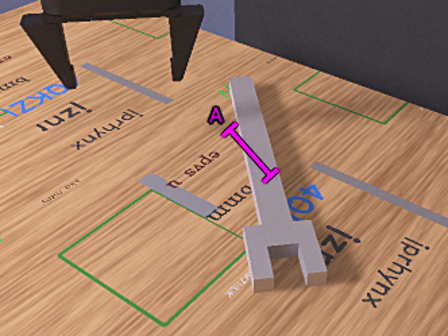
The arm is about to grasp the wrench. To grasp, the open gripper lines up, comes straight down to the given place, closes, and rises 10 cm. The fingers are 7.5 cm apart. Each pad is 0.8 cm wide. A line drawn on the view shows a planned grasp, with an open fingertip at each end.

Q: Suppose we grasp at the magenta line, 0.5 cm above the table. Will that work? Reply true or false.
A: false
